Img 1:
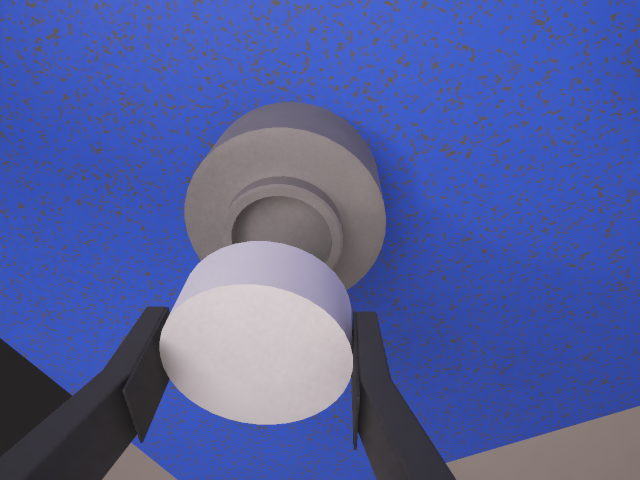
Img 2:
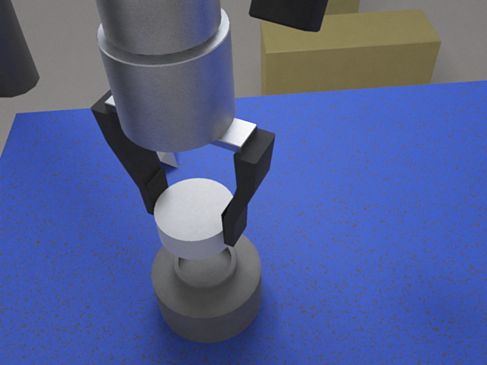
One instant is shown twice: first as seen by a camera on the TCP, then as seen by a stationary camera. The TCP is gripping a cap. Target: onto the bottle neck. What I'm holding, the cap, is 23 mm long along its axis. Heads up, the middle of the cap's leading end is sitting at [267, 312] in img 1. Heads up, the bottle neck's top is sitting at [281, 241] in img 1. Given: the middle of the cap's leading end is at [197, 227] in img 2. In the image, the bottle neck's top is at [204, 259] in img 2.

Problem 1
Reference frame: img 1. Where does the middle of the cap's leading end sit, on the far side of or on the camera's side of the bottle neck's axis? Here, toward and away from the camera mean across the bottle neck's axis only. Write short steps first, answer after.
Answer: Img 1: leading end at [267, 312], bottle neck at [281, 241]
Img 2: leading end at [197, 227], bottle neck at [204, 259]
Let g be the gap along the axis, d the offset away from img 1's camera, and s the offset to the right in img 1
s ≈ 0.3 mm
In img 1 it looks 24.7 mm out along the axis: 0.53 g + 0.85 d = 24.7
In img 2 it looks 23.7 mm out along the axis: 0.57 g - 0.52 d - 0.64 s = 23.7
Solving: g = 43.6 mm, d = 1.9 mm
Answer: far side
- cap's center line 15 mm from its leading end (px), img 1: [260, 344]
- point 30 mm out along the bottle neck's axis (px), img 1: [272, 283]
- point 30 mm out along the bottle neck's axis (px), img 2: [201, 236]
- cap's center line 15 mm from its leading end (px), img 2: [195, 214]
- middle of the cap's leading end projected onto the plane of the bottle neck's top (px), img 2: [203, 260]
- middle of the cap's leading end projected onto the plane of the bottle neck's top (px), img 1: [281, 245]
